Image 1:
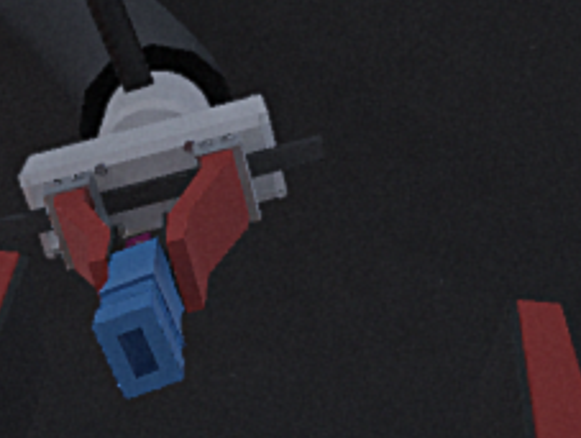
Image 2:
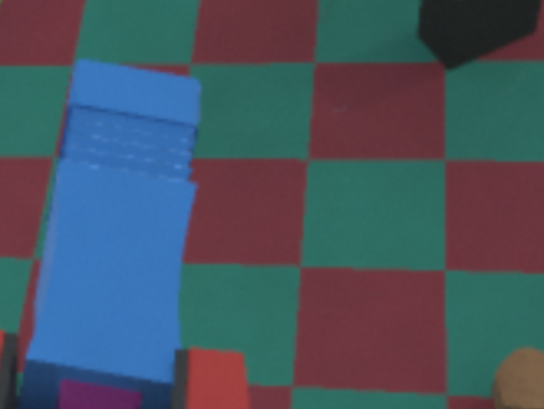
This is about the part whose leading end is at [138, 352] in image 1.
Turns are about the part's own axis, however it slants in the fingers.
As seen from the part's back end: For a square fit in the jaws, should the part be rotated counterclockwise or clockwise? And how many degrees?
counterclockwise, 6°
